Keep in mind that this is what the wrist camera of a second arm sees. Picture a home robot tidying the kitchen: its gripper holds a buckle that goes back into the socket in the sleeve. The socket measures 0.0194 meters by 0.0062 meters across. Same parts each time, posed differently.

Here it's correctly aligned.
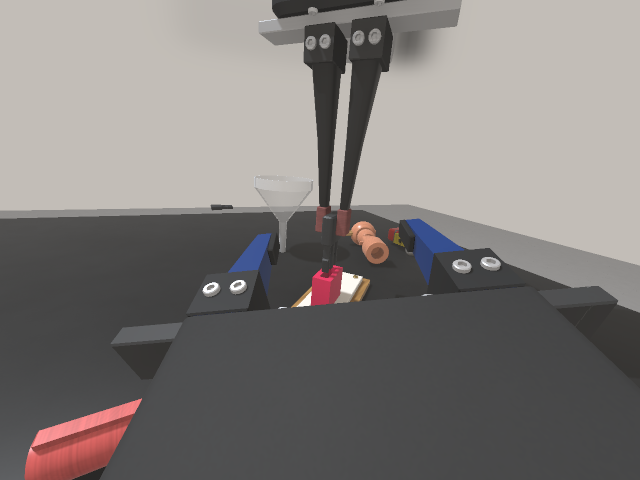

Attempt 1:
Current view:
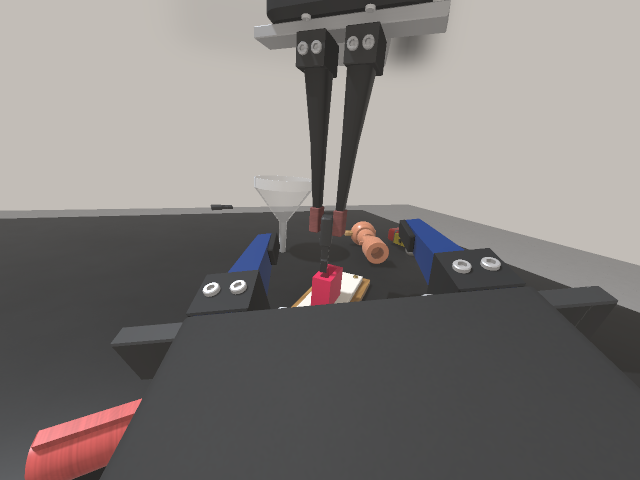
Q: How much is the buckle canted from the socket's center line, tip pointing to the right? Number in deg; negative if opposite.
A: 0

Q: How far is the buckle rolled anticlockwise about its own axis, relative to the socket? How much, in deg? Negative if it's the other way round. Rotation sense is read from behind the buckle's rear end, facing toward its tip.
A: 17

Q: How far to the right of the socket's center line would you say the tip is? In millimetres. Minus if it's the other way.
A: -3

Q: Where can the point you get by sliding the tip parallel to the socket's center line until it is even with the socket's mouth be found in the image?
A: (323, 269)

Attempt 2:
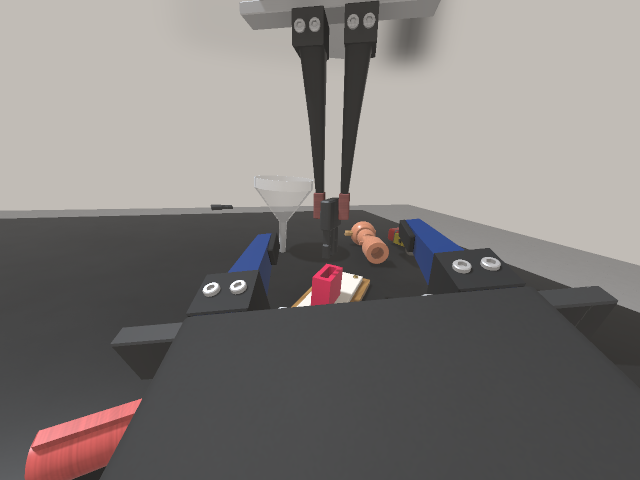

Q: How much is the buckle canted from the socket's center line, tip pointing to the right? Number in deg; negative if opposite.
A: 3

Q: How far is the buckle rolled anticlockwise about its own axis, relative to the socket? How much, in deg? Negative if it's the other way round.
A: -2

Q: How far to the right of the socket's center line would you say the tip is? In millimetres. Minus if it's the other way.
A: 0

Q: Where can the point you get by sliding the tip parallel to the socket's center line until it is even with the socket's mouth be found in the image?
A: (328, 270)

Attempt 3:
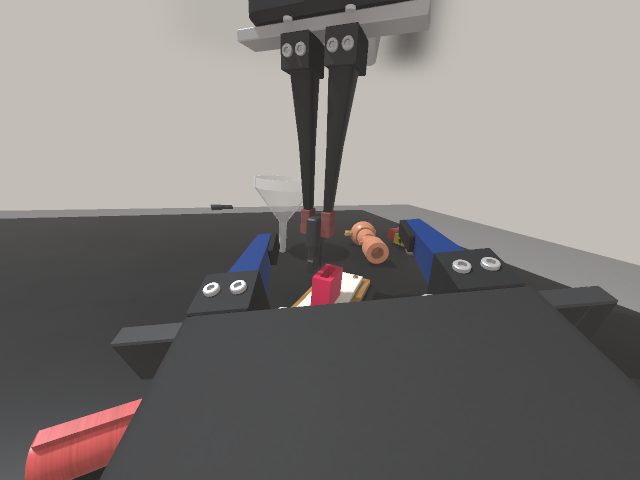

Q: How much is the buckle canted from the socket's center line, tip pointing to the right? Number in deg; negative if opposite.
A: 0

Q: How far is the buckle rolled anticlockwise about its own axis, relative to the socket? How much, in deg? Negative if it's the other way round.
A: 0

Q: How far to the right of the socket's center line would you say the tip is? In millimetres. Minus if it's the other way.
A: -10

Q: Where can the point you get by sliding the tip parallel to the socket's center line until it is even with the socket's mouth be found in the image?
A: (314, 269)

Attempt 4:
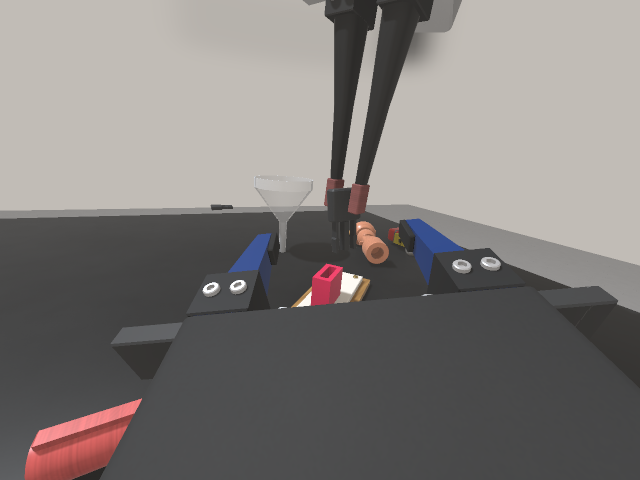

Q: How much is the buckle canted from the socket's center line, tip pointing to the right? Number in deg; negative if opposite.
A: 6

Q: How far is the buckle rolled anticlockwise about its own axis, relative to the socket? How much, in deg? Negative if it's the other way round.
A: -34

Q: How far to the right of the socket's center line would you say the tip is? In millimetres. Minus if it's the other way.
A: 9

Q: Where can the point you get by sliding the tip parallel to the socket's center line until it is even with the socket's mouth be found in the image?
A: (341, 279)

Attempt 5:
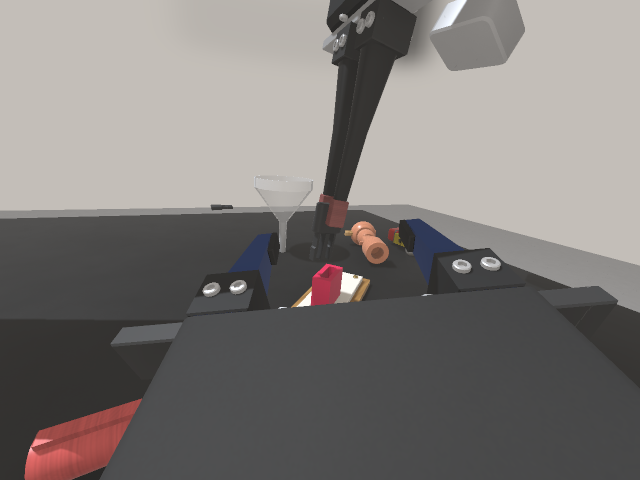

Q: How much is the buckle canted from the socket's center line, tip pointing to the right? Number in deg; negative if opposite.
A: -8

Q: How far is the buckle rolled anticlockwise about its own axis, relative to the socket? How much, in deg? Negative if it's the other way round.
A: -27

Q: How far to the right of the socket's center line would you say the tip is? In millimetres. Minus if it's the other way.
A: -7

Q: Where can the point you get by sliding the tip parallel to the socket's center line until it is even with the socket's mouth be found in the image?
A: (319, 271)

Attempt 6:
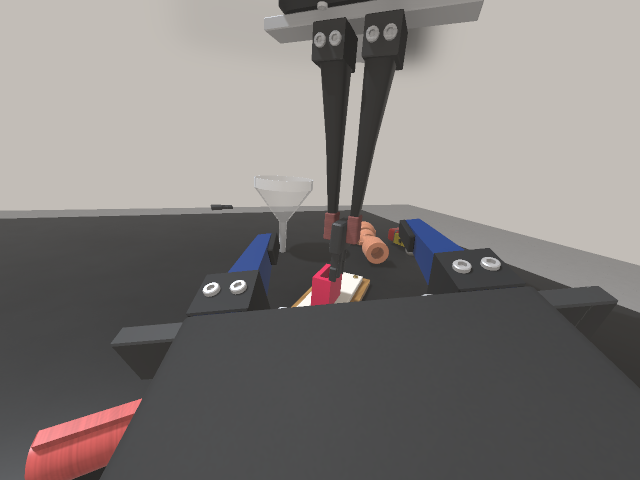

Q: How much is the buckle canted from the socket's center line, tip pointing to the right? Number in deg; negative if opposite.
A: -2

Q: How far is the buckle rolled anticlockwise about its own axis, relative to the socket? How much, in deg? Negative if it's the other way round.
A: -2

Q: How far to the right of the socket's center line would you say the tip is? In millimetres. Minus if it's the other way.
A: 6

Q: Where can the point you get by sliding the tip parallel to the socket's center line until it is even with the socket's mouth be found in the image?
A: (336, 278)

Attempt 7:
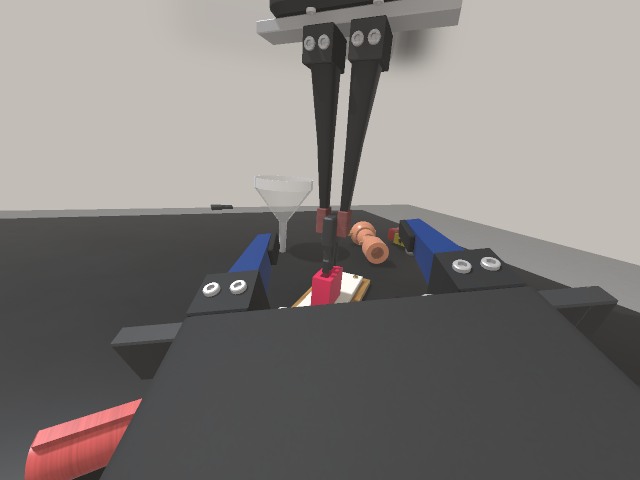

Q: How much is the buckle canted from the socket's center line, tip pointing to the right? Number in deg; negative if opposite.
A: 0

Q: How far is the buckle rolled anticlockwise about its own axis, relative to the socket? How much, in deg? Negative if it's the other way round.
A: 0

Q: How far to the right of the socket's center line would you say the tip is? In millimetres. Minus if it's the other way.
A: 0

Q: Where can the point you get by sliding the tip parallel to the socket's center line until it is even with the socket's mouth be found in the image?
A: (329, 271)
